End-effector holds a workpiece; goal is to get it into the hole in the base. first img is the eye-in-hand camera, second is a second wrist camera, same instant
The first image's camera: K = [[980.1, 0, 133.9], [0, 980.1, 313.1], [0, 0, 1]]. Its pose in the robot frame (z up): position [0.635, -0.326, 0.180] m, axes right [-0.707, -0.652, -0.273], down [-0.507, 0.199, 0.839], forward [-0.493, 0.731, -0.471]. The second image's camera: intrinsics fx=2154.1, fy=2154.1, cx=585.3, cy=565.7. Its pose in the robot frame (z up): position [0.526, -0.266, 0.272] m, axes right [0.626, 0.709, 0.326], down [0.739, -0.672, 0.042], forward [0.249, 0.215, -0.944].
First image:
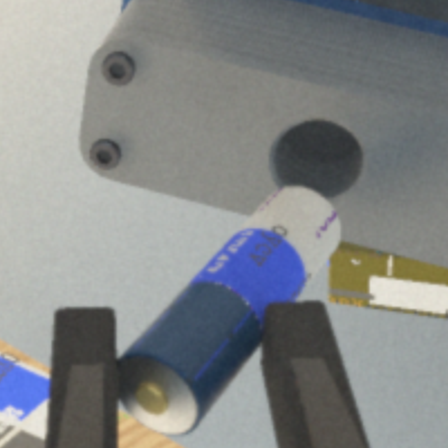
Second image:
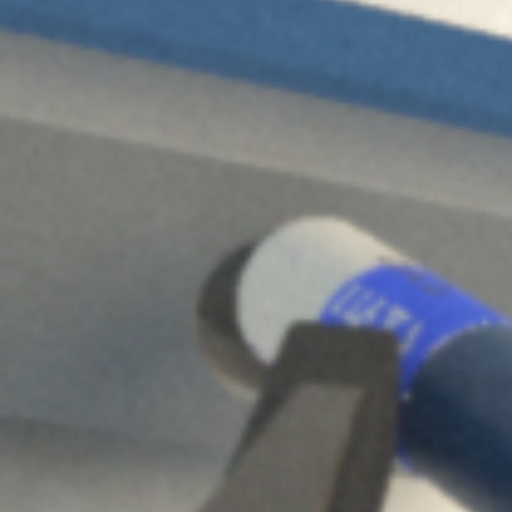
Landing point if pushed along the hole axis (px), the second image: [294, 258]
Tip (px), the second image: [309, 294]
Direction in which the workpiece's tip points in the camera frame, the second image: [-0.53, -0.39, 0.76]
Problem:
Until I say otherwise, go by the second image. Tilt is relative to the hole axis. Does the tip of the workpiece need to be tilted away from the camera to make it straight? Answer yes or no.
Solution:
yes
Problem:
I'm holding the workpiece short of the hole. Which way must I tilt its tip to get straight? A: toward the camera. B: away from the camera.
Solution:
B
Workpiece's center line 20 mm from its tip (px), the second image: [414, 364]
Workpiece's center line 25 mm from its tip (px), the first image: [236, 300]
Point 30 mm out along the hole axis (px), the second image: [323, 437]
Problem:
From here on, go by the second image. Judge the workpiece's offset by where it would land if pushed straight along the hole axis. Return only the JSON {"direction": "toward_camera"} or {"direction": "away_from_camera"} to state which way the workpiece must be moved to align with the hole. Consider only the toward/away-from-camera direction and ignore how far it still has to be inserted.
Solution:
{"direction": "away_from_camera"}
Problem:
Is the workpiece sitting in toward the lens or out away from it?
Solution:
in
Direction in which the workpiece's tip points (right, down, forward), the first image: [0.52, -0.53, 0.67]
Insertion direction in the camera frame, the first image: [0.23, -0.58, 0.78]
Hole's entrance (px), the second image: [280, 319]
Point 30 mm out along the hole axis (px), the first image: [300, 255]
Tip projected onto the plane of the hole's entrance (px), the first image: [307, 192]
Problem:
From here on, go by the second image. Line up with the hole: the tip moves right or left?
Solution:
Left
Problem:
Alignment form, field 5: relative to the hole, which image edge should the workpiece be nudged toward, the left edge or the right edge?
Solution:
Left edge
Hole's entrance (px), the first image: [317, 162]
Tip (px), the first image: [302, 223]
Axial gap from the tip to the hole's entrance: 11 mm
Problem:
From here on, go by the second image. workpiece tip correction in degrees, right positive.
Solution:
16.7
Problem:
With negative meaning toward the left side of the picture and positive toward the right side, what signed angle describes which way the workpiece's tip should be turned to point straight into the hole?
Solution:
+16.7°
